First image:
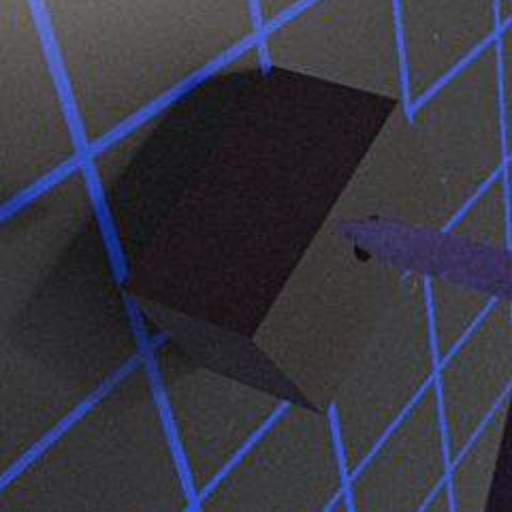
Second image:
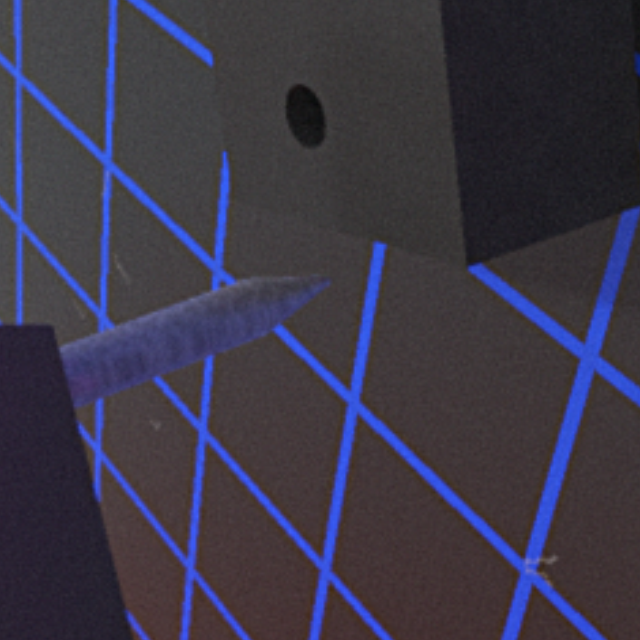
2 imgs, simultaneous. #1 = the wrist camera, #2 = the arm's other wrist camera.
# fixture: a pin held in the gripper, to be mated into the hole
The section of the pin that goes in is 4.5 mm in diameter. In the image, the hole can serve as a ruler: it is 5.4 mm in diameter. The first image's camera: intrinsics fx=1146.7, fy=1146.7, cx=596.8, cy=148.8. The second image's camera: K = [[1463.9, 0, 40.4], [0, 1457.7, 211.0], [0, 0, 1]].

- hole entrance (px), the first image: [368, 238]
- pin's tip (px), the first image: [332, 223]
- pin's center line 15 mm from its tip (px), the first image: [462, 261]
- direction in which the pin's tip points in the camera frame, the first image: [-0.91, -0.22, 0.37]
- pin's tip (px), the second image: [328, 279]
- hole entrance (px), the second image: [305, 116]
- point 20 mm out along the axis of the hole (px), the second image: [84, 181]
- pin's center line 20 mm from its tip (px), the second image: [104, 363]
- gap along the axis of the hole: 3 mm
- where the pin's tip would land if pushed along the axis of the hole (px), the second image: [357, 269]
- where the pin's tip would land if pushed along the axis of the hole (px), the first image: [309, 216]
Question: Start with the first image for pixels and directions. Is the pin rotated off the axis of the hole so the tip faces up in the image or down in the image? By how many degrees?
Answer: down, 2°
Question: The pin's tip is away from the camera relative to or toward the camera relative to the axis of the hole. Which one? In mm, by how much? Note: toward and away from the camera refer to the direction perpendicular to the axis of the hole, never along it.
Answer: toward, 13 mm
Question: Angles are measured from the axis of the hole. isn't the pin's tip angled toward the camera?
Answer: no
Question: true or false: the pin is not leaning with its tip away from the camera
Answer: false
